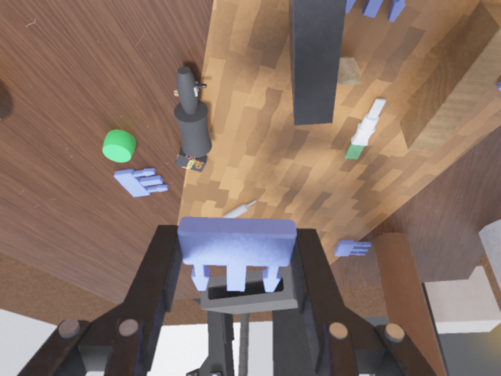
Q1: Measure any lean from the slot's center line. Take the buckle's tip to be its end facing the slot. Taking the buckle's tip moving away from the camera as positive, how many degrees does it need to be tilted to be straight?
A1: -18°

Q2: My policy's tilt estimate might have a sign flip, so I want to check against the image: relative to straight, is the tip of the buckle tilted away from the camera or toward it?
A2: The tip is tilted away from the camera.

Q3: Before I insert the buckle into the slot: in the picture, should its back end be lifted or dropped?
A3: Dropped

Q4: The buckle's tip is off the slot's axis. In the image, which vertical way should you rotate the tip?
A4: Up

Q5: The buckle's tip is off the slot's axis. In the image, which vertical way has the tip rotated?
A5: Down
